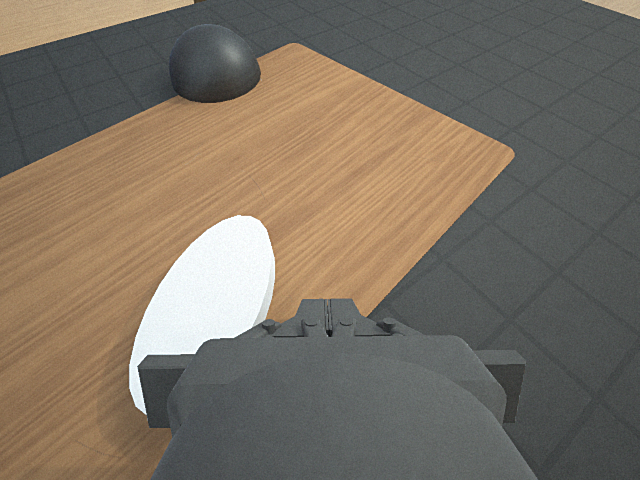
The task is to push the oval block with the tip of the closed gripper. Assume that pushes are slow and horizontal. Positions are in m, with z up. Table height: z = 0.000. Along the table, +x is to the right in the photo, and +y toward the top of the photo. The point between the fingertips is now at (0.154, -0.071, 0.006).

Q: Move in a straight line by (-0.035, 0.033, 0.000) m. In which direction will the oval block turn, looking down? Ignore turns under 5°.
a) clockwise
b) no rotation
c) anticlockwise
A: c
